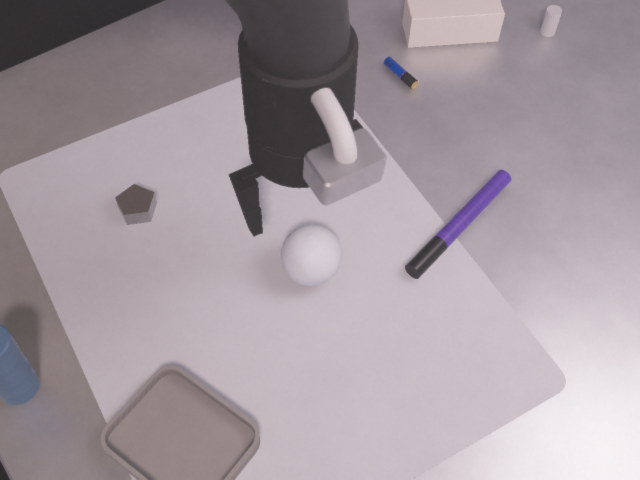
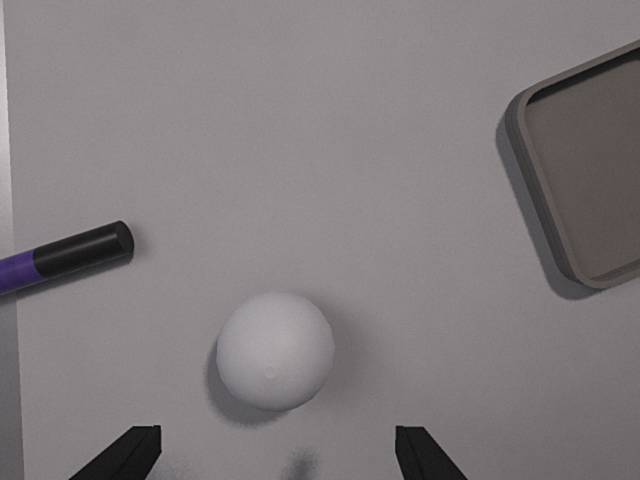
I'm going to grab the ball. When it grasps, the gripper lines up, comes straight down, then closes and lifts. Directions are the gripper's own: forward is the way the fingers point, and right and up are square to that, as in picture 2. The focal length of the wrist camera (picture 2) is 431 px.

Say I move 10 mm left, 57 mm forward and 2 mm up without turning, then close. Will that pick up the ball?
Yes

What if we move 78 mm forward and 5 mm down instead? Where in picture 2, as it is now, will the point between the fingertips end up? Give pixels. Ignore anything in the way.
(291, 360)

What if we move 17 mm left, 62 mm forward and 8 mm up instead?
(251, 344)
